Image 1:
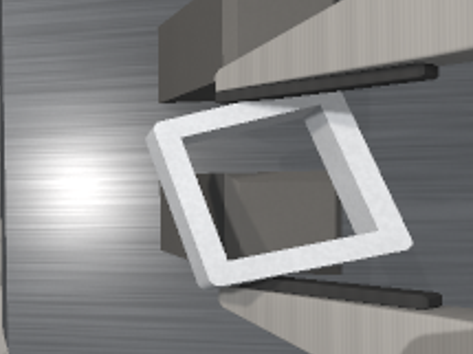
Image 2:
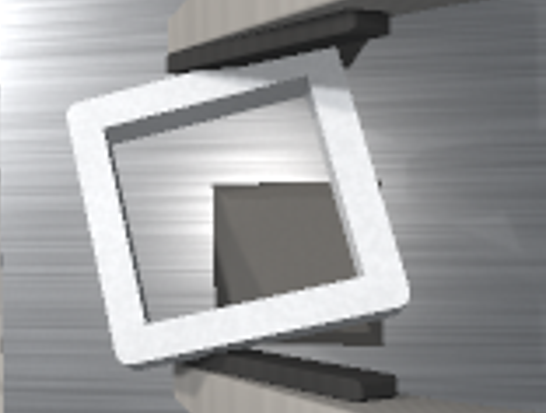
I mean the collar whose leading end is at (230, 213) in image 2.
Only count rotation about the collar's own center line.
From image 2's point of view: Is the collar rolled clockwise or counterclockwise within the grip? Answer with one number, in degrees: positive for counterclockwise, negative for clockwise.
13.1
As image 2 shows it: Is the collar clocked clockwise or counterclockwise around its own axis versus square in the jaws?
counterclockwise
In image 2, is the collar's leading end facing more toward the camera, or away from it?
away
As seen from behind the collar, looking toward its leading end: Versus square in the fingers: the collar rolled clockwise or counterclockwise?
counterclockwise
